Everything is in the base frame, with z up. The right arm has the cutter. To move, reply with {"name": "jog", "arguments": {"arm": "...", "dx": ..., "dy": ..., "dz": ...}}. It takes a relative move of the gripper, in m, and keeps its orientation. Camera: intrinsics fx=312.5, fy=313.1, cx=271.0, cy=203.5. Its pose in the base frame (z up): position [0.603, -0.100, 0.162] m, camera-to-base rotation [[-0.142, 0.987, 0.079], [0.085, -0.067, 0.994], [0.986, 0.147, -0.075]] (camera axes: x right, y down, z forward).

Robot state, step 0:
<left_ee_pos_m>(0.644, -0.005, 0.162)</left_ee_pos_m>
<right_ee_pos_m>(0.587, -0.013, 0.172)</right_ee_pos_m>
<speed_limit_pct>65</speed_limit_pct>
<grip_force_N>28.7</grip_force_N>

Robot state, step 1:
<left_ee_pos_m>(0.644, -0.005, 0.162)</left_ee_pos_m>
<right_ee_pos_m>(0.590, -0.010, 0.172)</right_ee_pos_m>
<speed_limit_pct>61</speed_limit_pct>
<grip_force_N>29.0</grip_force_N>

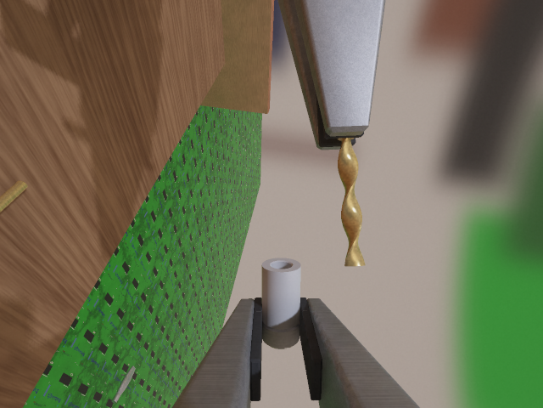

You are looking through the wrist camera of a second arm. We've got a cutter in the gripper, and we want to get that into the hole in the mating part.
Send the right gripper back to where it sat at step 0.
{"name": "jog", "arguments": {"arm": "right", "dx": -0.003, "dy": -0.003, "dz": 0.000}}

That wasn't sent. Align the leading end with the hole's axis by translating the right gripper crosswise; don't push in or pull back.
{"name": "jog", "arguments": {"arm": "right", "dx": 0.002, "dy": 0.004, "dz": -0.020}}

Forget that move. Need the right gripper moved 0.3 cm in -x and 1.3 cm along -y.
{"name": "jog", "arguments": {"arm": "right", "dx": -0.003, "dy": -0.013, "dz": 0.000}}
